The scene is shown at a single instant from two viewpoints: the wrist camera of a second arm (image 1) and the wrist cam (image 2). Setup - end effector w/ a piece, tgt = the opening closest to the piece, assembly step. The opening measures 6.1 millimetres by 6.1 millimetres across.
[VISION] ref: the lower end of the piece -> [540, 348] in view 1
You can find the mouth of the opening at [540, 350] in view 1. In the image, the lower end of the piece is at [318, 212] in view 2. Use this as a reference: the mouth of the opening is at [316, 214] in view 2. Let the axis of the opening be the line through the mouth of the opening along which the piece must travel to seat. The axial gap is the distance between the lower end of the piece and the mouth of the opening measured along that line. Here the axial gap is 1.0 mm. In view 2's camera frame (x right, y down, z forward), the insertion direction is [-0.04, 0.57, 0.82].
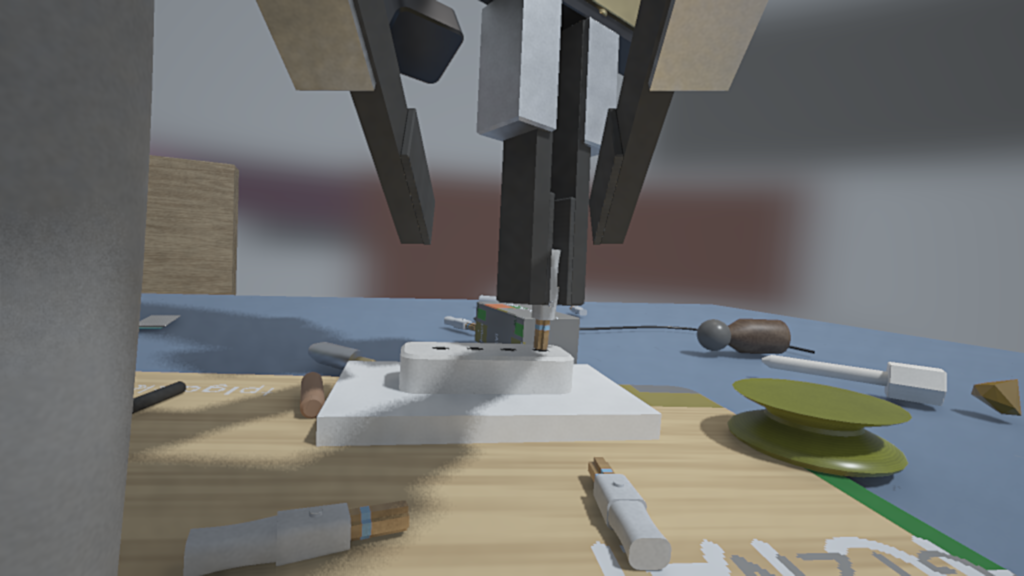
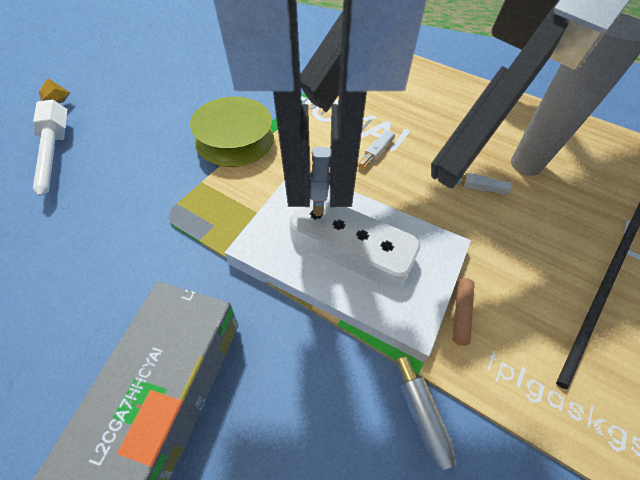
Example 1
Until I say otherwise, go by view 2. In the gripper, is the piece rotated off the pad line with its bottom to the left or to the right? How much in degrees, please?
Left, 2°
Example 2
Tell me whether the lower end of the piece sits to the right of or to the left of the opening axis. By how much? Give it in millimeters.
Right, 1 mm
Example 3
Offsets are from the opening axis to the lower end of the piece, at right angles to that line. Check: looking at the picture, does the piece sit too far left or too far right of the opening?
Too far right
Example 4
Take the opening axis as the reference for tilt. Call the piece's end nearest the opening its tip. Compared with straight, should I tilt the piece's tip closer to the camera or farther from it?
Farther from the camera.
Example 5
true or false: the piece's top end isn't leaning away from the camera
false
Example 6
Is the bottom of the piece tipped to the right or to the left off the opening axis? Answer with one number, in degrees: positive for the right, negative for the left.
0
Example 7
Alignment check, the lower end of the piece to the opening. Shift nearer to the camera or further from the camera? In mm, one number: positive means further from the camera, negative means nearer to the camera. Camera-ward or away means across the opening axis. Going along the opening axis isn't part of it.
-1
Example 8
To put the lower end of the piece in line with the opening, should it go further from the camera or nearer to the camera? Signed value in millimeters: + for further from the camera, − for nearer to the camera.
-1
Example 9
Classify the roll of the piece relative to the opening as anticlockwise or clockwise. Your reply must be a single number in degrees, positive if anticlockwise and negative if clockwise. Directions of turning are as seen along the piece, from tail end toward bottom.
28
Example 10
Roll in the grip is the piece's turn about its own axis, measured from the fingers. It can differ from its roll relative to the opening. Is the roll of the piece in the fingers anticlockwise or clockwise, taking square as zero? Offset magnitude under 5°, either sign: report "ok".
ok
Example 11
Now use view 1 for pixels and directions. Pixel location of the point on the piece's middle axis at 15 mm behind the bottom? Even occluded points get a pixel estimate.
[543, 310]
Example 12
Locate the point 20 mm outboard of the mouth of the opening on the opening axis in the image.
[544, 299]
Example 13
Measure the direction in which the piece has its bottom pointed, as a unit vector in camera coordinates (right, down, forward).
[-0.08, 0.99, 0.10]
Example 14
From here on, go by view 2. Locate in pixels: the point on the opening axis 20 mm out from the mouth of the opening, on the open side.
[317, 187]
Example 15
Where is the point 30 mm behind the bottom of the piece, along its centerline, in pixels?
[320, 167]
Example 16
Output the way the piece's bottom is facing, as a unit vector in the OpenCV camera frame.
[-0.04, 0.60, 0.80]
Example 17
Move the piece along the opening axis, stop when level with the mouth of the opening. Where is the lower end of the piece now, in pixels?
[318, 213]
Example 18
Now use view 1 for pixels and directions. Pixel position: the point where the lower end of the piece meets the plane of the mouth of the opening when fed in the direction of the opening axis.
[540, 350]
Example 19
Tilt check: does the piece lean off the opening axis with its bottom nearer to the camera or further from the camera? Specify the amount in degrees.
Further, 2°
